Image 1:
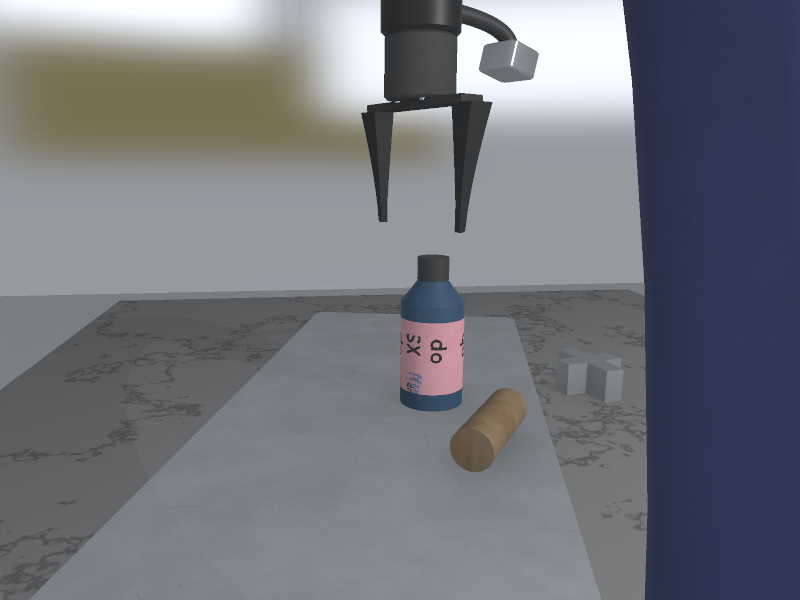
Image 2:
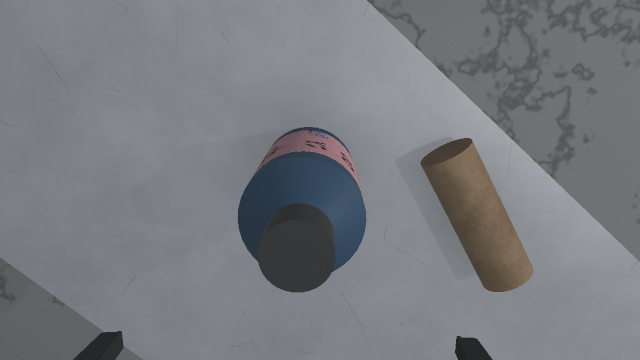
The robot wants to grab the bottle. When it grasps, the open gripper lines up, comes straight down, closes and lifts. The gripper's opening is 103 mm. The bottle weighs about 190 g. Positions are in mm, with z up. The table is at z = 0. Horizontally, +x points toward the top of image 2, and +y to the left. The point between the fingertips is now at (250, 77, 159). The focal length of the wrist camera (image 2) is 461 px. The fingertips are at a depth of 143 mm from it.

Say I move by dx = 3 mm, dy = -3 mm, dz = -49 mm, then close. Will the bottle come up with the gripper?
No.

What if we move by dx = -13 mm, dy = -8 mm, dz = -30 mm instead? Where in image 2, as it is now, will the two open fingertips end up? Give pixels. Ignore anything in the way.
(180, 323) and (452, 327)

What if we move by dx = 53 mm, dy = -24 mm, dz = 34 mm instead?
(142, 213) and (634, 219)

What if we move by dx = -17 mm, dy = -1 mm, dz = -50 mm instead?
(180, 306) and (422, 309)

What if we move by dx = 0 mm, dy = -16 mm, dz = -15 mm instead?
(188, 314) and (490, 318)

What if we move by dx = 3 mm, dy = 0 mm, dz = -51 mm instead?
(174, 259) and (422, 263)

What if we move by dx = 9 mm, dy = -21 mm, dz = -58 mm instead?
(226, 241) and (468, 244)

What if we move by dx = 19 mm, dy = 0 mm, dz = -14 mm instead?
(134, 262) and (448, 267)

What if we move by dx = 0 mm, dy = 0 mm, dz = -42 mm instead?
(168, 277) and (426, 280)
